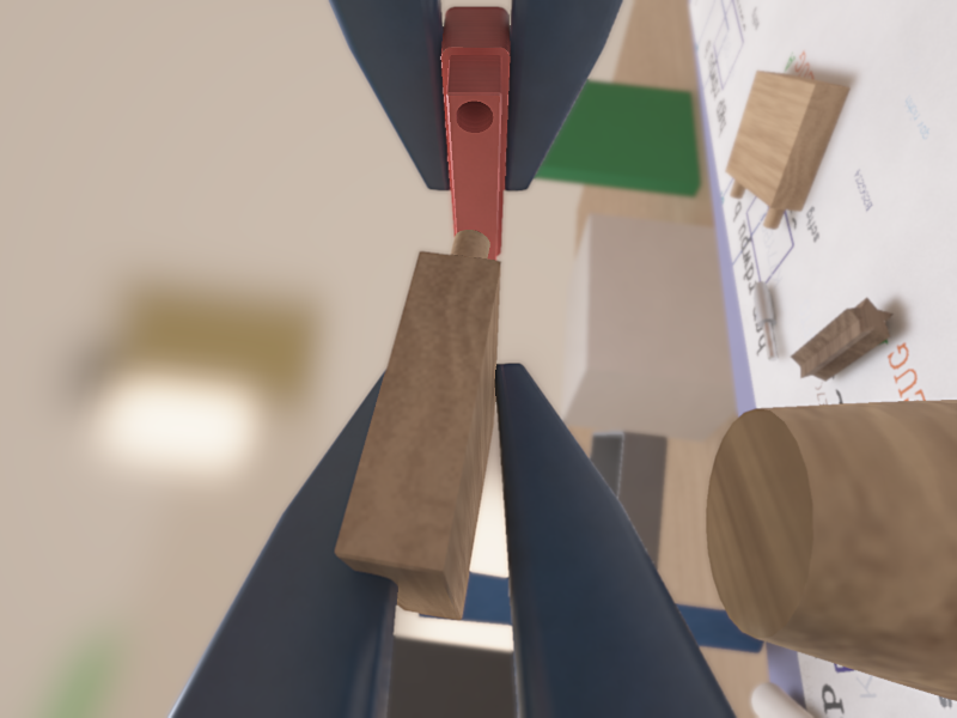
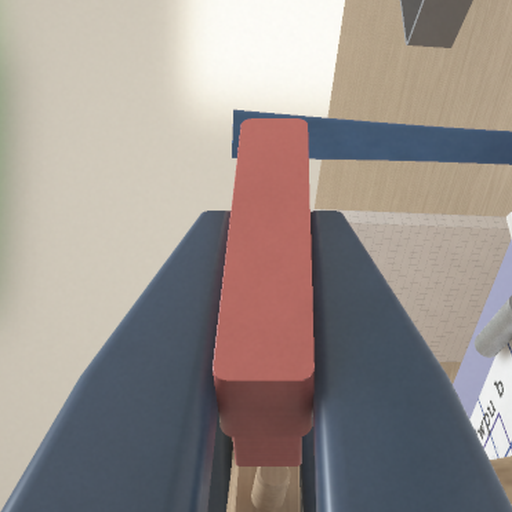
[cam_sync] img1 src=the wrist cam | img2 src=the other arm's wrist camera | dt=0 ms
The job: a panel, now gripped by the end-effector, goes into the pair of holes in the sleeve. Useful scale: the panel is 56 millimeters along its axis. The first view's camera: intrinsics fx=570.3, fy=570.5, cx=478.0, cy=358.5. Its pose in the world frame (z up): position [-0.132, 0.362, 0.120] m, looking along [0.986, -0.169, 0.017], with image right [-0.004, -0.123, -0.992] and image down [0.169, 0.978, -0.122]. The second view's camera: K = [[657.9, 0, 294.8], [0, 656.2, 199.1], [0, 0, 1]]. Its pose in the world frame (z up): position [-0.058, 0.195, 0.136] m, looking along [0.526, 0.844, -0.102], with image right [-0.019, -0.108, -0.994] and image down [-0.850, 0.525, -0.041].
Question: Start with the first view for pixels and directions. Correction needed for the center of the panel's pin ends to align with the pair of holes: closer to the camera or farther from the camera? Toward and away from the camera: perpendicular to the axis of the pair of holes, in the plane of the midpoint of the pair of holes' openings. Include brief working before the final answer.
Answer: The first view: leading end at [474, 315], pair of holes at [476, 209]
The second view: leading end at [276, 366], pair of holes at [273, 318]
Let g be the gap along the axis, d the offset away from the first view's camera, and s the offset to the right in the first view
s ≈ 0.3 mm
In the first view it looks 21.8 mm out along the axis: 0.73 g + 0.68 d = 21.8
In the second view it looks 10.1 mm out along the axis: 0.65 g - 0.76 d + 0.02 s = 10.1
Solving: g = 23.5 mm, d = 6.8 mm
Answer: closer

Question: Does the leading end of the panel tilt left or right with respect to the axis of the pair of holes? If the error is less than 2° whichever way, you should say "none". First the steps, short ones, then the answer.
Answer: Leading end at [474, 315]
50 mm back along its center line: [424, 557]
If it were straight, that would be at [467, 562]
The difference has a component of 43.5 px left
At about 5.88 px/mm, that's 43.5 / 5.88 = 7.4 mm
Its back end leans asin(7.4 / 50) = 9° that way, so its leading end points right
Answer: right

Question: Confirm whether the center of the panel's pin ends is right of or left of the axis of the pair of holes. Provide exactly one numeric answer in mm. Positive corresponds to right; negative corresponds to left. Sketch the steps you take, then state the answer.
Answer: Leading end at [474, 315], pair of holes at [476, 209]
Gap along the axis ≈ 23.5 mm
Pushed straight in, it lands at [476, 229]
Its miss has a component of 1.1 px right
Scale that way ≈ 4.41 px/mm
Offset = 1.1 / 4.41 = 0.2 mm
Answer: 0.2
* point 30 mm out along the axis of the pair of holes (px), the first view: [472, 324]
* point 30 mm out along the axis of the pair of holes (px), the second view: [276, 410]
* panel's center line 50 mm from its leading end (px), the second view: [251, 482]
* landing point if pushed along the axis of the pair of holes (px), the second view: [274, 291]
